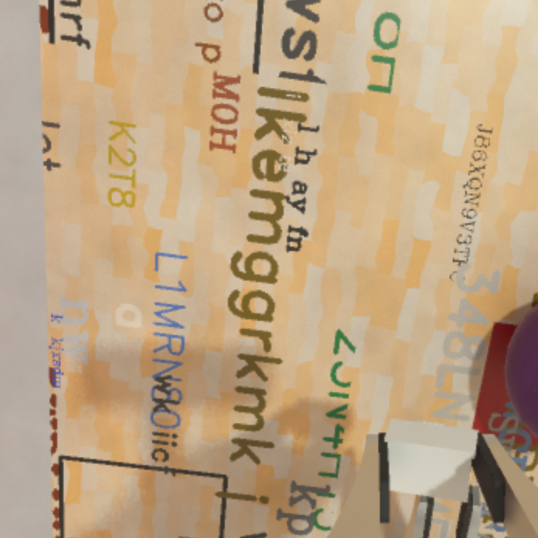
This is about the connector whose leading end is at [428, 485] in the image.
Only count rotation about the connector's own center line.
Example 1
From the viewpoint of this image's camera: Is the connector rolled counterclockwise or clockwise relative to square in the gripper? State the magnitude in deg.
12° clockwise
